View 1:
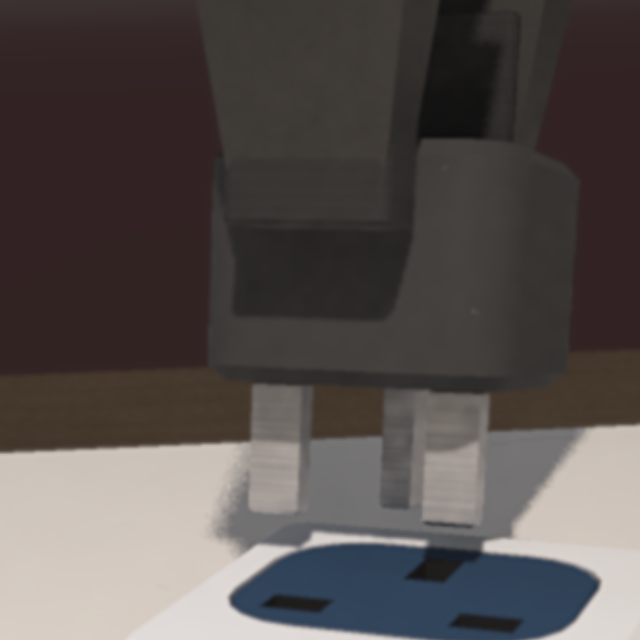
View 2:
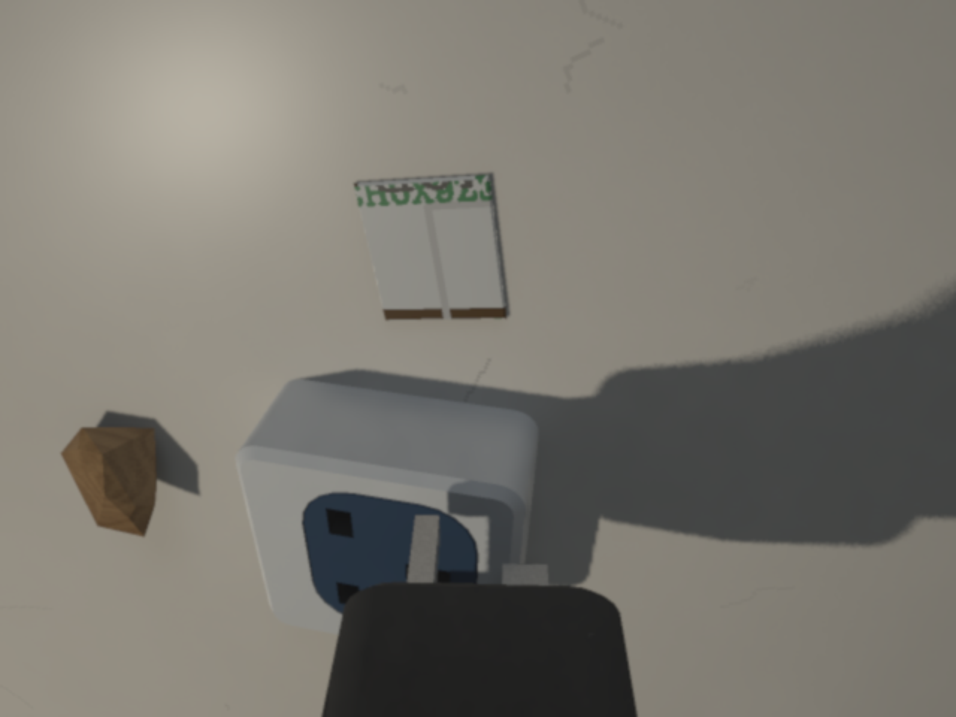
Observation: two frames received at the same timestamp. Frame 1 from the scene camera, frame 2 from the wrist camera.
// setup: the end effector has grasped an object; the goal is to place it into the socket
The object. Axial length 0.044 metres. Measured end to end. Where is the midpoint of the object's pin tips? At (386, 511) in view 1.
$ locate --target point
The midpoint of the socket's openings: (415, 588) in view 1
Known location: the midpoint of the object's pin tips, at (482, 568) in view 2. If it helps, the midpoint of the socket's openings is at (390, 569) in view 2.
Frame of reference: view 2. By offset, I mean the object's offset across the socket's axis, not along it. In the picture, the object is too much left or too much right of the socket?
Too much right

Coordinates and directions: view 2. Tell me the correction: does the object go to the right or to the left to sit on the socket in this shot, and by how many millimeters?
To the left, 16.6 millimeters

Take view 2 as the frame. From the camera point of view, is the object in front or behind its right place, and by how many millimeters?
In front, 13.1 mm

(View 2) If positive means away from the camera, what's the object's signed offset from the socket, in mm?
-13.1 mm

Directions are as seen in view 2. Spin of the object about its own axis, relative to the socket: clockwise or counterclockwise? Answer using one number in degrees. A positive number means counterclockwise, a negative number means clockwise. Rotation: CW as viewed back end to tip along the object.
+1

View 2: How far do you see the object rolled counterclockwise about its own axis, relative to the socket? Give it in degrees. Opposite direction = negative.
+1

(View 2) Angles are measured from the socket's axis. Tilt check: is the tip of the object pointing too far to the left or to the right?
left

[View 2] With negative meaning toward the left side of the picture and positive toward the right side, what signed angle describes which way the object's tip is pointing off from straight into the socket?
-9°

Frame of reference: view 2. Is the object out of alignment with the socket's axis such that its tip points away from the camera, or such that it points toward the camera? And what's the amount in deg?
Away, 2 degrees

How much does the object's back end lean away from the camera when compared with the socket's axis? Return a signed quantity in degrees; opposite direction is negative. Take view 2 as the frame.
-2
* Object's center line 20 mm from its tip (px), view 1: (394, 351)
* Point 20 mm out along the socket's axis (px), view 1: (416, 417)
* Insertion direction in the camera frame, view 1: [0.03, 0.95, 0.32]
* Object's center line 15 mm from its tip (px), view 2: (481, 644)
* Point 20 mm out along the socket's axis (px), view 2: (357, 662)
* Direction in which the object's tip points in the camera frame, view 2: [0.02, -0.58, 0.82]
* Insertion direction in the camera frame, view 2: [0.19, -0.57, 0.80]
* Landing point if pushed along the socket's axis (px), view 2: (486, 553)
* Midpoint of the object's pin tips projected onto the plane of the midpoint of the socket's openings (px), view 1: (386, 538)

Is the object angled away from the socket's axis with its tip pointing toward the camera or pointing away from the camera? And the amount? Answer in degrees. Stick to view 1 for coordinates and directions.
Toward, 9 degrees
